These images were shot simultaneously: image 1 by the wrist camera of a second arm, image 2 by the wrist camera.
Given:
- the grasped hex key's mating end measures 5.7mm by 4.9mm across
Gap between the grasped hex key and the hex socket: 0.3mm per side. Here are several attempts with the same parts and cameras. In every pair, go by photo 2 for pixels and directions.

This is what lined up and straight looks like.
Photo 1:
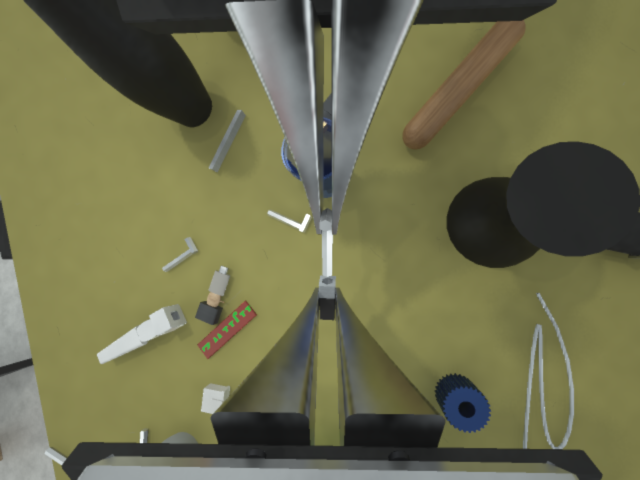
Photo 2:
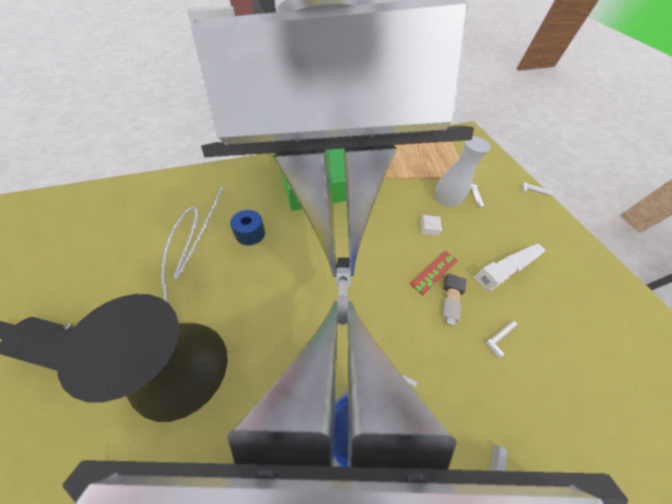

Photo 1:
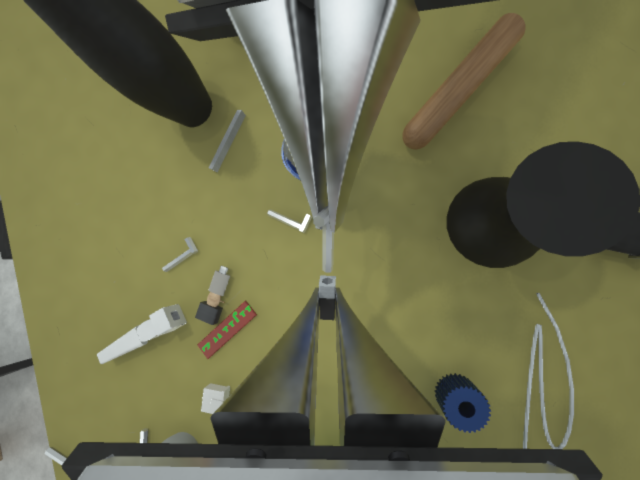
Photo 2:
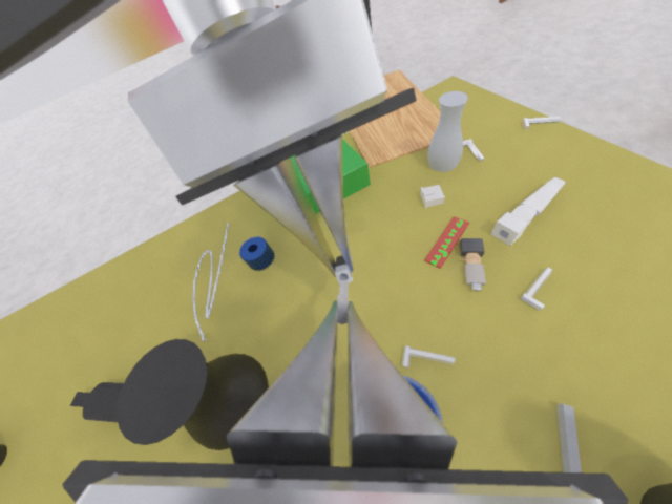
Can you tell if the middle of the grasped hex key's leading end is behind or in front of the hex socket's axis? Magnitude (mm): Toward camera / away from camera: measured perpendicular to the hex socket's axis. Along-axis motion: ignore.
behind, 1 mm

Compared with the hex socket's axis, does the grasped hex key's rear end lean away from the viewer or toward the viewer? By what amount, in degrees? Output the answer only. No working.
toward, 1 degree

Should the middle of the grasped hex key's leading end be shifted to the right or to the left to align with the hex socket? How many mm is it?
0 mm

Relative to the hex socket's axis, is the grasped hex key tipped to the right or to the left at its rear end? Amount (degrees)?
left, 1 degree
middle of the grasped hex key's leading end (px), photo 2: (344, 284)
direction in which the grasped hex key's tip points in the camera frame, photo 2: [0.05, -0.41, 0.91]

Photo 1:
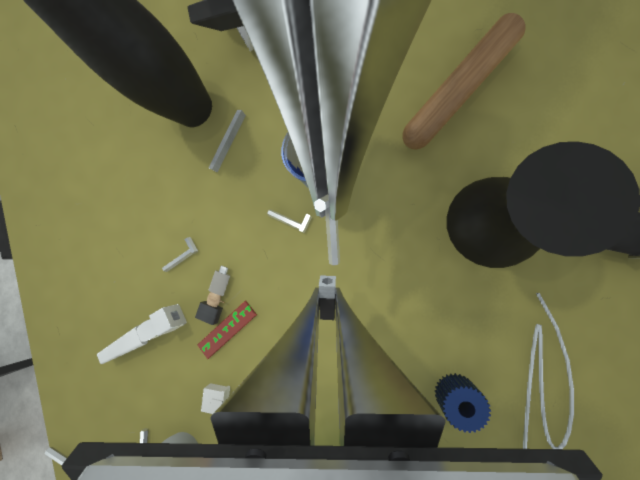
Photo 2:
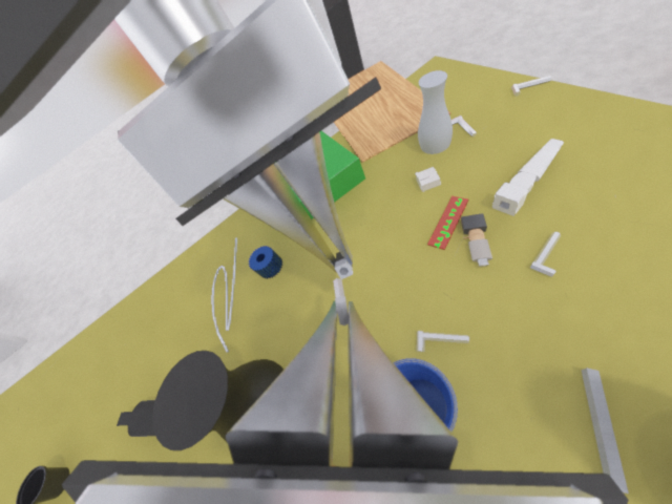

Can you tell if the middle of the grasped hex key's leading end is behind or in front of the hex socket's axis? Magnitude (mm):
behind, 1 mm

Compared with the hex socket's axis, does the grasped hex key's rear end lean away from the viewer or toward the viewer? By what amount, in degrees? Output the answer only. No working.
away, 3 degrees

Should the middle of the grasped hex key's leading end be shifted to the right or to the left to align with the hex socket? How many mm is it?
right, 4 mm

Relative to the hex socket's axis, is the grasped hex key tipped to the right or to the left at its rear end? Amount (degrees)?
right, 7 degrees
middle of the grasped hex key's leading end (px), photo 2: (337, 281)
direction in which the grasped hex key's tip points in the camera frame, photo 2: [-0.09, -0.47, 0.87]
